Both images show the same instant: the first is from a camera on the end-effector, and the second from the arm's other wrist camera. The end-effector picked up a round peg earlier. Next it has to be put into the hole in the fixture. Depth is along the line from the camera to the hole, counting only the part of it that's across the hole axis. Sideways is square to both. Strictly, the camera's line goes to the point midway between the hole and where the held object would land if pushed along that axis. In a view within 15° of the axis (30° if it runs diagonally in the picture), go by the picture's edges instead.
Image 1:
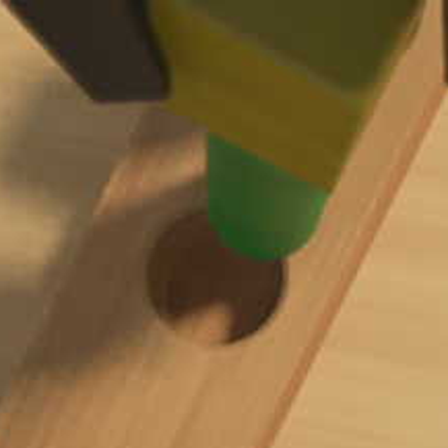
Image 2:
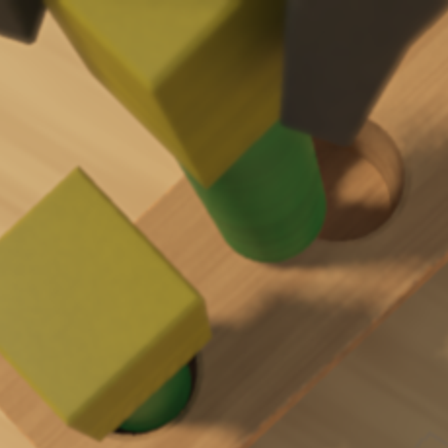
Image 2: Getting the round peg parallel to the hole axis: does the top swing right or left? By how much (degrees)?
Right, 10°
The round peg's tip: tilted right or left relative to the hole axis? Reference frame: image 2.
Right
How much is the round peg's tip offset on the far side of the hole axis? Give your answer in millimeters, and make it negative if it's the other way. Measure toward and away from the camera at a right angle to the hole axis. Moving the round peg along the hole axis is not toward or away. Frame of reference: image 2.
-7.8
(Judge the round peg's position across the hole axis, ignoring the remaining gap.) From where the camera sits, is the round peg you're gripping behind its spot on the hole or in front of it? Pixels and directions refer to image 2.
In front
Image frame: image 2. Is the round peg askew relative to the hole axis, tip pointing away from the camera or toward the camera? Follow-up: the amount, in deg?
0°
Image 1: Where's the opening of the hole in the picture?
[213, 275]
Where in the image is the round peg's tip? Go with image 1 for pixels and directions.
[263, 202]
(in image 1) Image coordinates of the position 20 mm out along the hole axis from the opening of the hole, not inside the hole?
[187, 241]
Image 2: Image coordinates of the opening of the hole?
[339, 174]
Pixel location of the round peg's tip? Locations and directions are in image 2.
[270, 209]
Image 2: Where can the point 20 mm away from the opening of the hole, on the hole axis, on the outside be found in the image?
[354, 121]
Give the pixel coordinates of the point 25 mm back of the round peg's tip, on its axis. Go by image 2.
[241, 139]
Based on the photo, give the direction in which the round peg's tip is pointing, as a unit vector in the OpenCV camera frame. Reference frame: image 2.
[0.19, 0.08, 0.98]
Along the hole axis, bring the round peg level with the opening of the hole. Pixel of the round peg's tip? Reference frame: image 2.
[270, 215]
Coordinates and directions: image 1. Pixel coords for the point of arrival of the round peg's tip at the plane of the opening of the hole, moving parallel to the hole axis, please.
[266, 208]
